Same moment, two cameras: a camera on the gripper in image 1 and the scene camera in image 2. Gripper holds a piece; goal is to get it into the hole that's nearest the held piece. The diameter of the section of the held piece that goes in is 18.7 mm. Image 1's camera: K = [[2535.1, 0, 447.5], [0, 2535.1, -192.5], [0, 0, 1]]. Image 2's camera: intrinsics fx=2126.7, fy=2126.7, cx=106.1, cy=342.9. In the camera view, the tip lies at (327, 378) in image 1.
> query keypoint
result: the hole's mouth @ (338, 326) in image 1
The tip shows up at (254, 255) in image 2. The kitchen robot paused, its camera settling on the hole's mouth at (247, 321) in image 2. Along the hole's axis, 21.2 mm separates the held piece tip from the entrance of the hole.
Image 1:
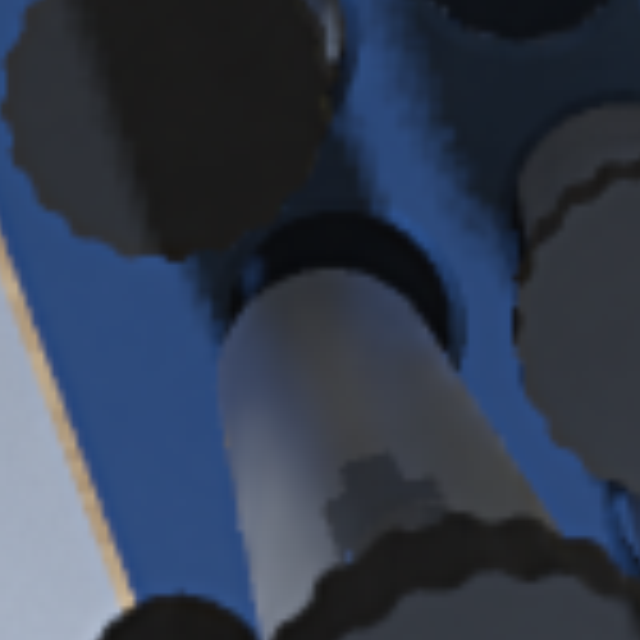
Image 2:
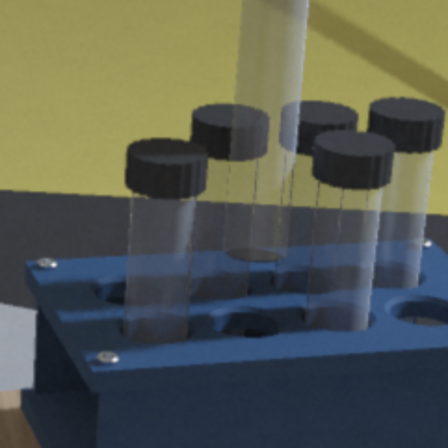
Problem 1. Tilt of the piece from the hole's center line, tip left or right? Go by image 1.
Left
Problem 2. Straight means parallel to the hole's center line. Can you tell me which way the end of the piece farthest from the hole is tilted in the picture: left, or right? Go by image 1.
Right
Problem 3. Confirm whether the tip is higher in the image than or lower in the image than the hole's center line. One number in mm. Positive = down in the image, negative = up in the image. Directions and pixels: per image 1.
0
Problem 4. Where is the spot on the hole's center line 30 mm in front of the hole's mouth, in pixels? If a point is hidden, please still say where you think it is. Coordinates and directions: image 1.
(321, 396)
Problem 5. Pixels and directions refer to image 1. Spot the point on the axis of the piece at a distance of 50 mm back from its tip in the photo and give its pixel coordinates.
(391, 539)
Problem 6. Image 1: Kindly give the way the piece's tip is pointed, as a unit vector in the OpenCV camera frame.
[-0.13, 0.02, 0.99]
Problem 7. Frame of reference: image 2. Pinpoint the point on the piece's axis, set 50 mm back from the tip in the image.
(268, 86)
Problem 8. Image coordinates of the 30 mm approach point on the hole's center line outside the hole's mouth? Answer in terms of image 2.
(255, 227)
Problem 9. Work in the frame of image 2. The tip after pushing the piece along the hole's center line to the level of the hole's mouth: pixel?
(248, 321)
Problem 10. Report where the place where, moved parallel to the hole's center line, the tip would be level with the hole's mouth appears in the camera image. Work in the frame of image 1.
(338, 330)
